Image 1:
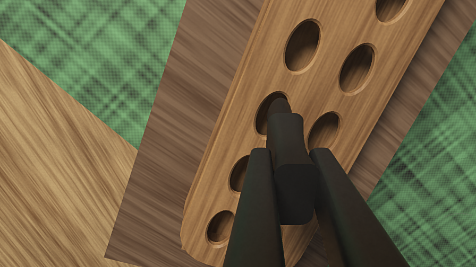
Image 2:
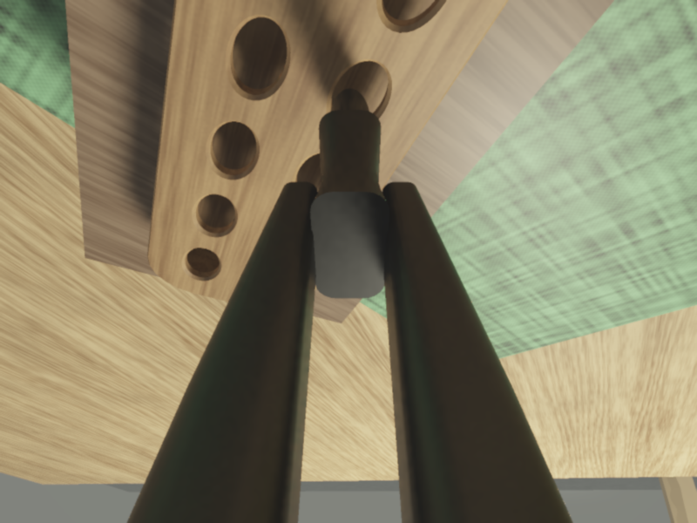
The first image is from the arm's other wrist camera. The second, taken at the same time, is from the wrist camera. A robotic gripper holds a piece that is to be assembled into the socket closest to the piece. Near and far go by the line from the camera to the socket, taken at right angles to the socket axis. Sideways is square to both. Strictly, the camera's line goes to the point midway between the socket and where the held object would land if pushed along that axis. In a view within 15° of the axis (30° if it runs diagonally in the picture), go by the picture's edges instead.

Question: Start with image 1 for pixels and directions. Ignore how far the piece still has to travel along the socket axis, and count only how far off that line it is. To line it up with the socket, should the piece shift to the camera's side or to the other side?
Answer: the other side

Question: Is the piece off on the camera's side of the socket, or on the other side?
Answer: the camera's side

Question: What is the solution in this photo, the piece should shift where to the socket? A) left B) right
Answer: A

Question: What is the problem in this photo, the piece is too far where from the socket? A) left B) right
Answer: B

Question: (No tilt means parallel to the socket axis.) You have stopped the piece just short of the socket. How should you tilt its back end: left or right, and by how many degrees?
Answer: Right, 9°

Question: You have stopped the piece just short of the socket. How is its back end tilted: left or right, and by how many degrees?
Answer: Left, 9°

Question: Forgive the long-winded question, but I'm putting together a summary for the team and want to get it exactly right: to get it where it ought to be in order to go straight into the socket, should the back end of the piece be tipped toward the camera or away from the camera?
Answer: Toward

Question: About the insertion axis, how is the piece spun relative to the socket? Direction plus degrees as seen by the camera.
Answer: CCW 22°

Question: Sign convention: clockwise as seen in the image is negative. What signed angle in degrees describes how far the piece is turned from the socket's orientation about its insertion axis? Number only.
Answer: 22

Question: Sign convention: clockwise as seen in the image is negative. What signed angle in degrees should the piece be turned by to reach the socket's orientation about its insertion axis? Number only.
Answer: -22
